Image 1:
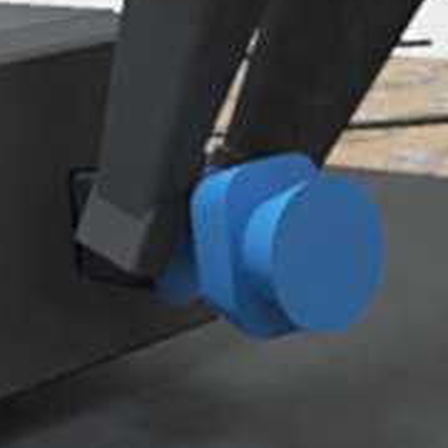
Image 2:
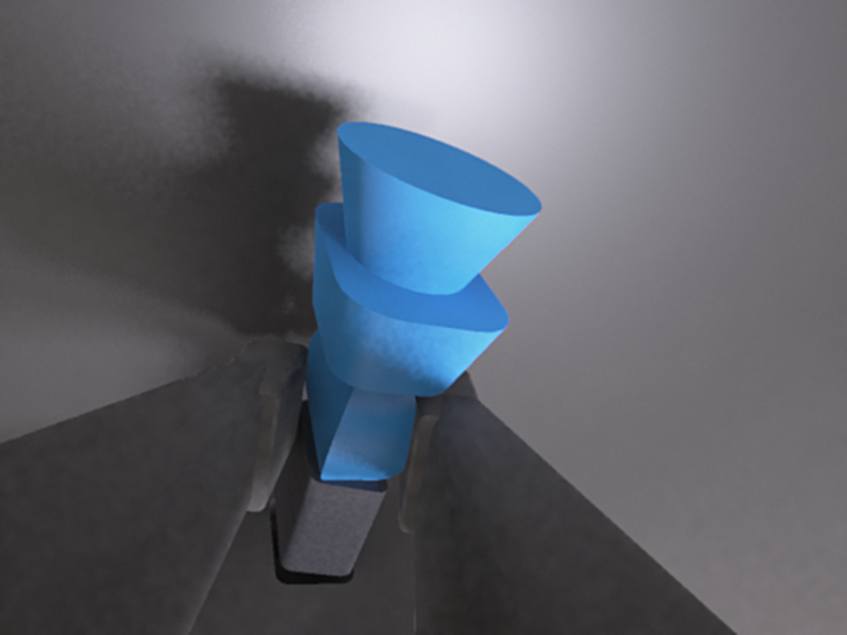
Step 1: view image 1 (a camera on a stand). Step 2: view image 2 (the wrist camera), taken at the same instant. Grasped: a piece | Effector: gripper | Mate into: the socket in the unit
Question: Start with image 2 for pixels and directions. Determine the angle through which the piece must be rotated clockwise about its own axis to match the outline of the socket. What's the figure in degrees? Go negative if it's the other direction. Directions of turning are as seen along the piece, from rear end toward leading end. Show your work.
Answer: Across its leading end, its midline runs from [277, 525] to [339, 524]
Matched to the socket, that would run from [277, 525] to [339, 524]
So it's rolled about 0°
Answer: 0
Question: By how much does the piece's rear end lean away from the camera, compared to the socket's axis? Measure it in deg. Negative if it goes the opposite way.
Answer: -1
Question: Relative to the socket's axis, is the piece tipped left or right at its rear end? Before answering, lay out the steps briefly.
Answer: Leading end at [309, 525]
50 mm back along its center line: [385, 318]
If it were straight, that would be at [324, 305]
The difference has a component of 61.4 px right
At about 6.41 px/mm, that's 61.4 / 6.41 = 9.6 mm
Its rear end leans asin(9.6 / 50) = 11° that way, so its leading end points left
Answer: Right
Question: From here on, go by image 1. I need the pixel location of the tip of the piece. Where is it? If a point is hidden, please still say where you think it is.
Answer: [101, 222]
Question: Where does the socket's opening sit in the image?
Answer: [95, 220]
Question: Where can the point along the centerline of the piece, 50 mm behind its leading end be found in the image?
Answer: [244, 242]
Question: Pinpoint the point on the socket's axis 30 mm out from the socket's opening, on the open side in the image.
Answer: [197, 234]
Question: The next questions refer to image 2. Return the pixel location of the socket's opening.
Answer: [308, 532]
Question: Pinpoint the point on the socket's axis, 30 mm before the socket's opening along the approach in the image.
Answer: [316, 415]
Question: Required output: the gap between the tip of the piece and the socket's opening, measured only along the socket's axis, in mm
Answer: 2.0 mm
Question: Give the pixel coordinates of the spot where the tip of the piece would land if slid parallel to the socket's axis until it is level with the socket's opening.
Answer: [308, 531]
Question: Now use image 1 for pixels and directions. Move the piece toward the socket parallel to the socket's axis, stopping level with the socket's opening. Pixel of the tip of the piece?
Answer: [95, 221]
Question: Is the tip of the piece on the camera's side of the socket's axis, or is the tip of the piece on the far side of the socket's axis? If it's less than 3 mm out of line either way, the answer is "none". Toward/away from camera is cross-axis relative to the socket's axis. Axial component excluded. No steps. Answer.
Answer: none
